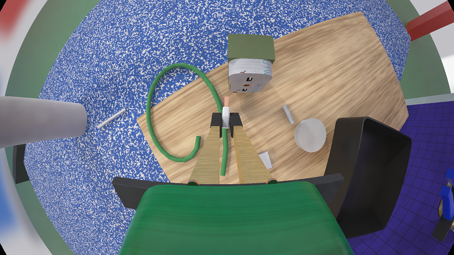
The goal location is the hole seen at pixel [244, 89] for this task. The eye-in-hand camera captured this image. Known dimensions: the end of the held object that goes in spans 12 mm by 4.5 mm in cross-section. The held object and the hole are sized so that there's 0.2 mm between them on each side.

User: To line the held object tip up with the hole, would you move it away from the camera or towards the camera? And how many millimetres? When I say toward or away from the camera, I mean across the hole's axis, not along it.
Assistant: Hard to tell from this view: somewhere between 2.0 mm away and 24.0 mm away. A closer look or another angle would help.
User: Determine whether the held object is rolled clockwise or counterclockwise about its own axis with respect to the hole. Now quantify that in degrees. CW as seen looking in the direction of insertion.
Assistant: Hard to tell from this view: somewhere between 9.0 degrees clockwise and 35.0 degrees counterclockwise. A closer look or another angle would help.
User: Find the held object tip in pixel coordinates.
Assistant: [226, 97]
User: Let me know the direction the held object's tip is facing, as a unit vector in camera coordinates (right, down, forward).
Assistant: [0.05, -1.00, 0.06]
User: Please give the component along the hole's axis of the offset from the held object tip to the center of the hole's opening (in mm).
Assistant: 10.6
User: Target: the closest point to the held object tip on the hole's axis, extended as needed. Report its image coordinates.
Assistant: [244, 98]
